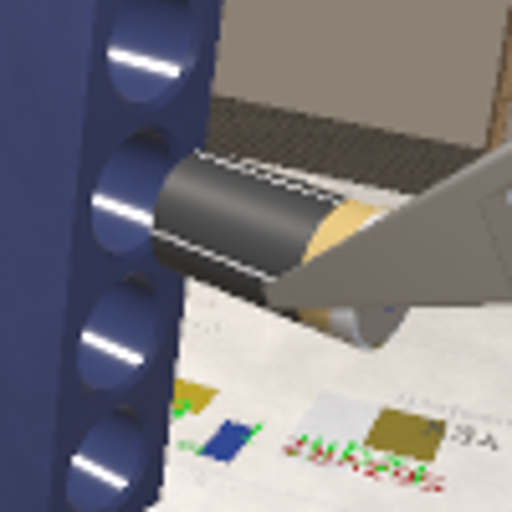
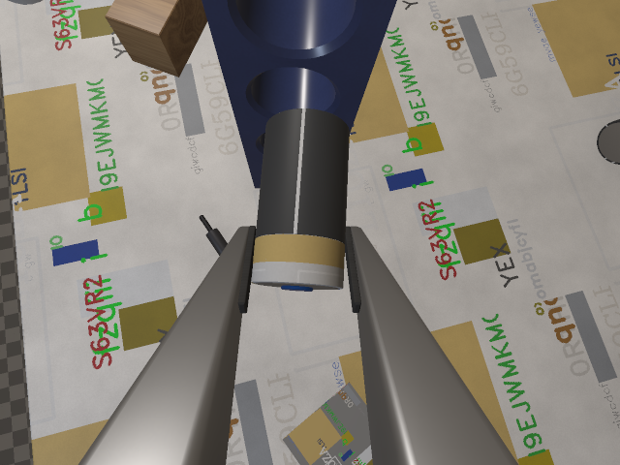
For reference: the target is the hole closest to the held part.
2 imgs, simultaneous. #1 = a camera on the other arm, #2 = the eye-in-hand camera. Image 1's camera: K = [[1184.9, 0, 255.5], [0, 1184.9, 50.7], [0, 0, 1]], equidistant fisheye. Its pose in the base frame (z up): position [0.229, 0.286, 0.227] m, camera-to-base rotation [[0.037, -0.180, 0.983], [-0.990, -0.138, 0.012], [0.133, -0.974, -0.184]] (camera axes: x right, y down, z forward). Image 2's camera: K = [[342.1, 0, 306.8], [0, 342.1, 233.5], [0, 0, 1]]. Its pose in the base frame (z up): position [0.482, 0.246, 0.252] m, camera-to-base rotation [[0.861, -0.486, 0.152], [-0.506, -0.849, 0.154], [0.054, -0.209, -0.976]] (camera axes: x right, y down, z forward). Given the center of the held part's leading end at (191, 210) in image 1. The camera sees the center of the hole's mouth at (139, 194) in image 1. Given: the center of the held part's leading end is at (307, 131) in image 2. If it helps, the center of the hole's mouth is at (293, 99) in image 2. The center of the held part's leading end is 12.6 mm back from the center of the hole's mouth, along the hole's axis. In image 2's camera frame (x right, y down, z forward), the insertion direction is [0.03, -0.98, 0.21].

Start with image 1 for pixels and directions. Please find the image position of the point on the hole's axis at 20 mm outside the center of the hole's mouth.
(200, 216)
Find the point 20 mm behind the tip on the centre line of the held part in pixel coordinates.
(252, 233)
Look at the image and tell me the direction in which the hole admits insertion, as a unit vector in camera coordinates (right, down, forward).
[-0.82, -0.21, 0.53]
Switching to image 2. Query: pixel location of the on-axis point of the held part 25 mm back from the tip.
(303, 191)
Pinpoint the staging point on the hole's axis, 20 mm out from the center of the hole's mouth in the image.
(291, 145)
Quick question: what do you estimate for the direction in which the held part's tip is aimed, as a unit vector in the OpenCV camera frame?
[0.06, -0.98, 0.20]
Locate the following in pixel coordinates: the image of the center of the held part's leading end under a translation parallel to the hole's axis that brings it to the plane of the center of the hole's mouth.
(308, 102)
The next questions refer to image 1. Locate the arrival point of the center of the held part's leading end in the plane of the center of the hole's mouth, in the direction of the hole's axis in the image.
(153, 196)
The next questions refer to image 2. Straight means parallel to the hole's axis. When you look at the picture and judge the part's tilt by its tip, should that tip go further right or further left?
The tip should go further left.
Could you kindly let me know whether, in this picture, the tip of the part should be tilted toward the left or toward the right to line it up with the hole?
The tip should be tilted toward the left.
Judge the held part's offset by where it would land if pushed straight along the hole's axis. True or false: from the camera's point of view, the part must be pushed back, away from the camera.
False
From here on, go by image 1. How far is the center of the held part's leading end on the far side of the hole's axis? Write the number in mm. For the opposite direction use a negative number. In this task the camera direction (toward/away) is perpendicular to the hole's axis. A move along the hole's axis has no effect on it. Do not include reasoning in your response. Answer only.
6.4
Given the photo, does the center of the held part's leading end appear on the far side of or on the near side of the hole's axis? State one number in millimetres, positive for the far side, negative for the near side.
6.4
